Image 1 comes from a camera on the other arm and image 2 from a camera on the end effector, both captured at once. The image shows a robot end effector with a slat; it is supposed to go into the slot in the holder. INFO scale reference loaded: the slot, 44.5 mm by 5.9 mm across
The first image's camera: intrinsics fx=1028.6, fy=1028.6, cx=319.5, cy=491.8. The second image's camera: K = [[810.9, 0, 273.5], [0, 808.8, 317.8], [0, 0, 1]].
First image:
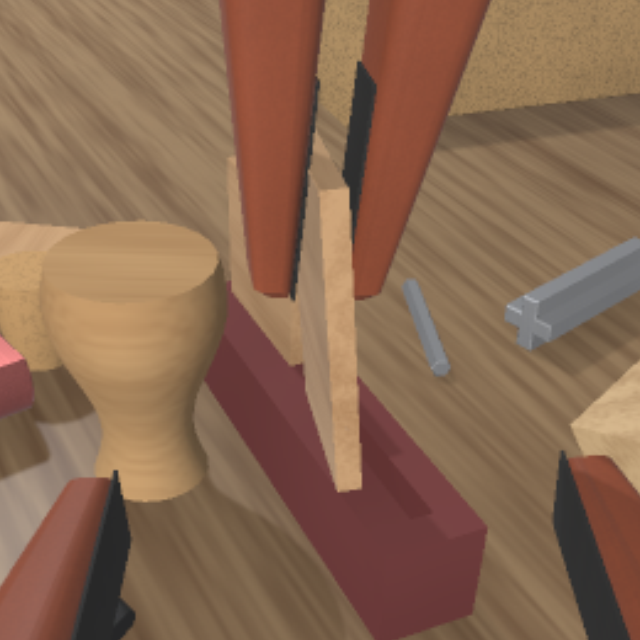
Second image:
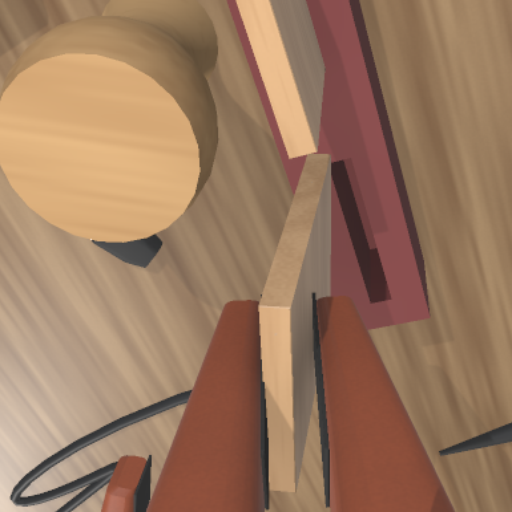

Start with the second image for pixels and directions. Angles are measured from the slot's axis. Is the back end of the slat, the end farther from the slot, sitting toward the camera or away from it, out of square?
Toward the camera

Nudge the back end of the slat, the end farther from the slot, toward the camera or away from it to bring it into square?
Away from it

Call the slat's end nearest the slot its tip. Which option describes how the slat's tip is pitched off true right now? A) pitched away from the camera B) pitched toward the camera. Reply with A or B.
A

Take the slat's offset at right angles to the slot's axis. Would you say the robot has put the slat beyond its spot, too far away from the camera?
No

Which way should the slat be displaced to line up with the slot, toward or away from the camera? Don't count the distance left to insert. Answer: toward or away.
away

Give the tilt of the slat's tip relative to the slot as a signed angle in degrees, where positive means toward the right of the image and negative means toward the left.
+4°

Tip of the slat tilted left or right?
Right

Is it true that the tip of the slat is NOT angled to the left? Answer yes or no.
yes

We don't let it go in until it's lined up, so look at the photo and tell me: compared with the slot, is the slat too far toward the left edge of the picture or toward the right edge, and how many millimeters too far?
Toward the left edge, 10.6 mm

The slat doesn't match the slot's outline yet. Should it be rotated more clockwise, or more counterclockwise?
It should be rotated more counterclockwise.

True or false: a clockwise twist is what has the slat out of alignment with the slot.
True

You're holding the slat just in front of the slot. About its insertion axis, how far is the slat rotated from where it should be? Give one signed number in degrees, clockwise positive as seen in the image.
+15°
